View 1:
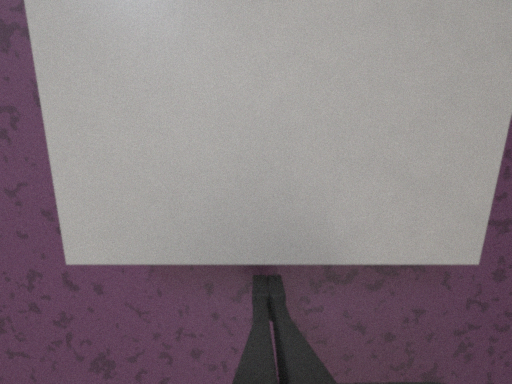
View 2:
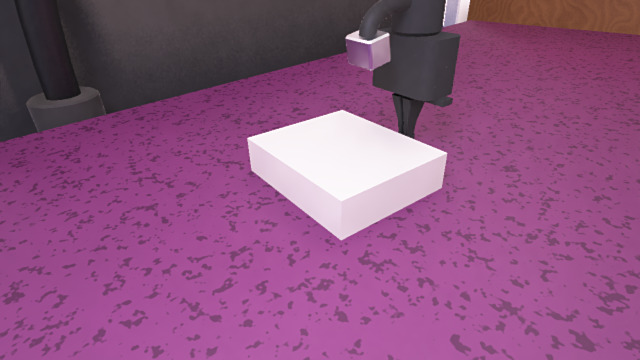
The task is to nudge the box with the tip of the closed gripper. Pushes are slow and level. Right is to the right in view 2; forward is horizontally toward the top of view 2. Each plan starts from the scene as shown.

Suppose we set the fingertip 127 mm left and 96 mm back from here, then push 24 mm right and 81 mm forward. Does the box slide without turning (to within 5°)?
No.

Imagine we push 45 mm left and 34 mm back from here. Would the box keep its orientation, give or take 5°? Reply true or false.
true

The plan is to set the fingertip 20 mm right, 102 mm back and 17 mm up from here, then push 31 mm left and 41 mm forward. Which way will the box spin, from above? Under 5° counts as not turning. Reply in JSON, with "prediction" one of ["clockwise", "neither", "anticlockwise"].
{"prediction": "anticlockwise"}

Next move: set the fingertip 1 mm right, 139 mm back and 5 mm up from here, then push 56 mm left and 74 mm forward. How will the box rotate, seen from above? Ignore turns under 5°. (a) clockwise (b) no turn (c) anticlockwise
b

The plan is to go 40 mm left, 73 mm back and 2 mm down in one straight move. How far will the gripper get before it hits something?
About 21 mm

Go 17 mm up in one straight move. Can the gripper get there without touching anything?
Yes.

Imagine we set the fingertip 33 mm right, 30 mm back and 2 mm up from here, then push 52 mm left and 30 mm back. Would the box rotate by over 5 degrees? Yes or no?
Yes

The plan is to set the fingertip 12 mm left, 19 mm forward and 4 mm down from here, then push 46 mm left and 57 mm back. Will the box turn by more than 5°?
No

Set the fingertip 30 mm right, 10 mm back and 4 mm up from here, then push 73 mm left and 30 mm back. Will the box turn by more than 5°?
No.

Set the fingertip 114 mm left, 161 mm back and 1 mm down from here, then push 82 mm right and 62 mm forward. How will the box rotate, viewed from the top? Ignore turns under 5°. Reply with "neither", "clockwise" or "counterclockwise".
counterclockwise
